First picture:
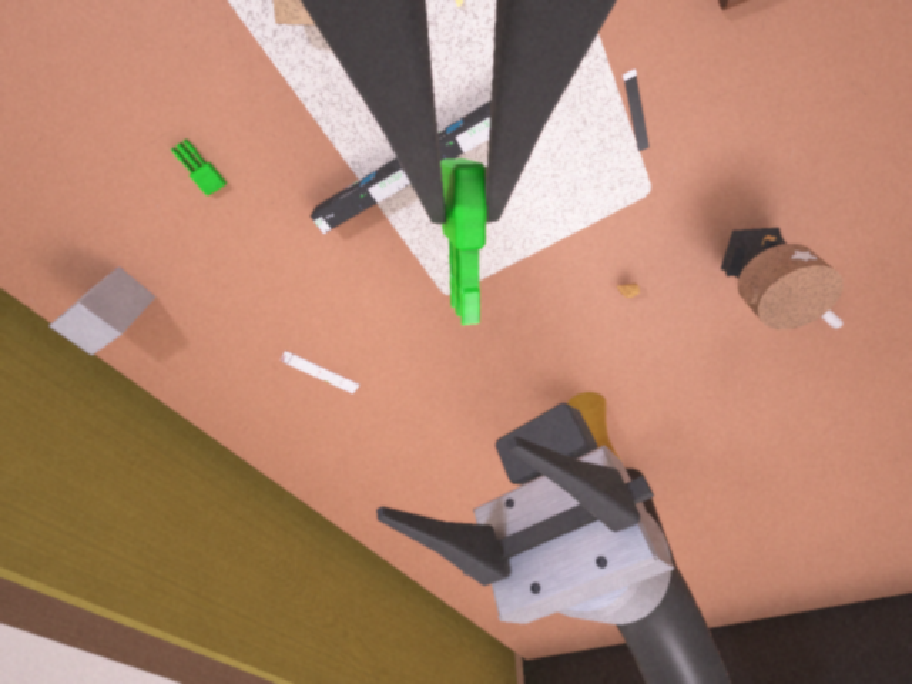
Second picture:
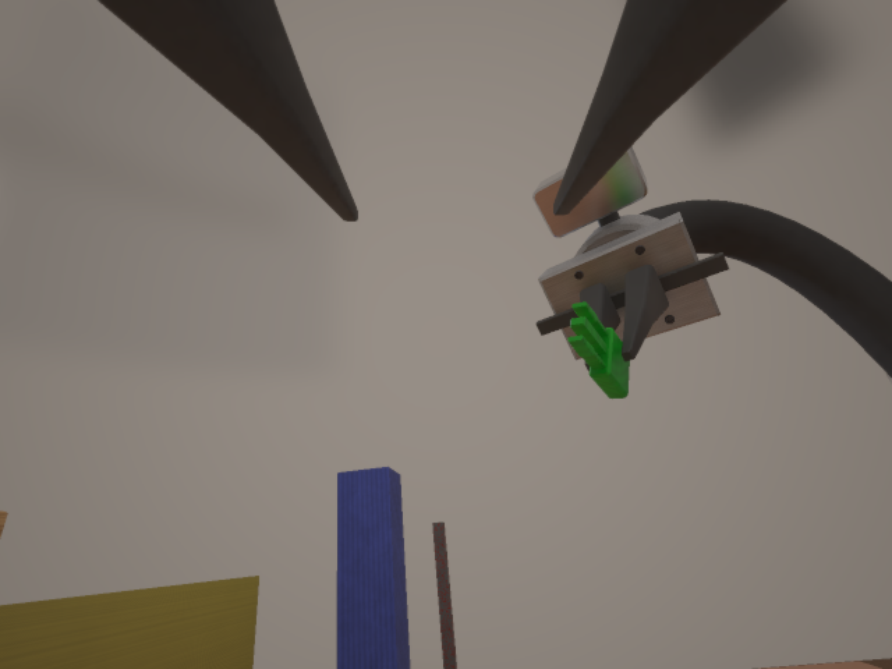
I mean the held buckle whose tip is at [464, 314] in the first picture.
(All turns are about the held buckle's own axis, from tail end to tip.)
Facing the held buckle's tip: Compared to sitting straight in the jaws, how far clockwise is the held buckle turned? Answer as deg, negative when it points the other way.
13.2
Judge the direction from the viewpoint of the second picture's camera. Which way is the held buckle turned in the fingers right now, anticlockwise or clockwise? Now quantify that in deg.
13.2° clockwise
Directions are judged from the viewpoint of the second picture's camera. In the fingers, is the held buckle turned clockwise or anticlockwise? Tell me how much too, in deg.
13.2° clockwise
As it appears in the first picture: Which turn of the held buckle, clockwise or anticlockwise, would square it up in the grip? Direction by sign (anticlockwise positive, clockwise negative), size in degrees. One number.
-13.2
